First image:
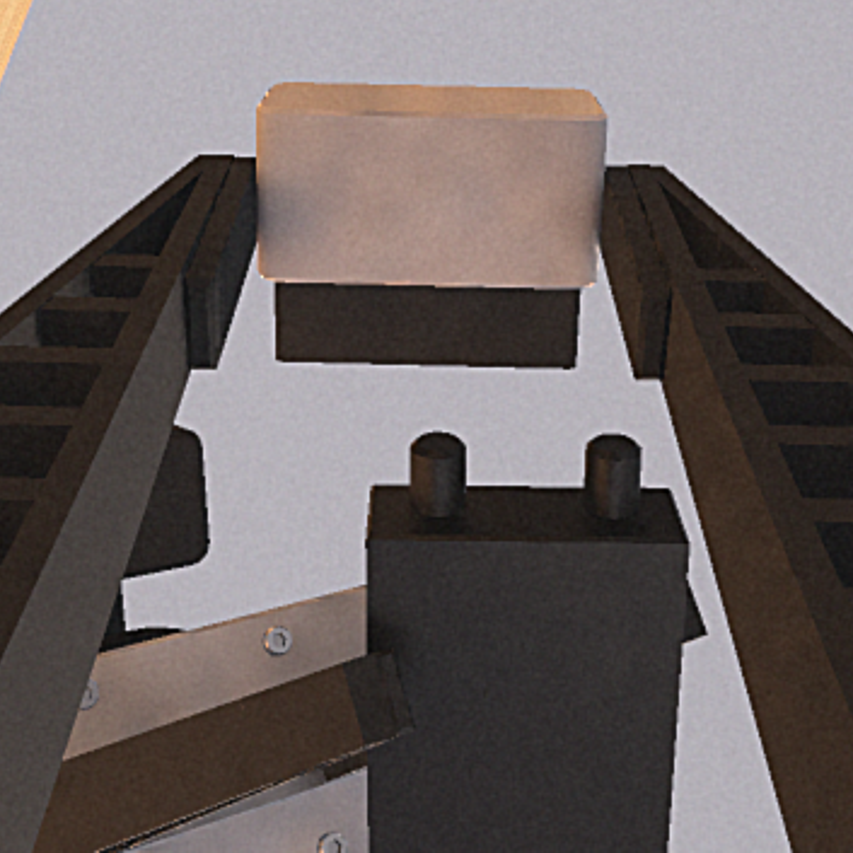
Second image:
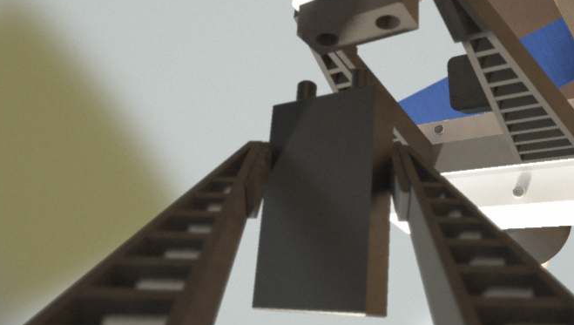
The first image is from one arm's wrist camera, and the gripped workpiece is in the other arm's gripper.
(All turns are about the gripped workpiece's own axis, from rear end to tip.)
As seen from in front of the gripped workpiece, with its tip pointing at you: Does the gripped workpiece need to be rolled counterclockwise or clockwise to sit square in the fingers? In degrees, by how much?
31.2 degrees counterclockwise

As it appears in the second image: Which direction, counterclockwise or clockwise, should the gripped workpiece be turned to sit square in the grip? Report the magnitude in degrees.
31.2 degrees clockwise
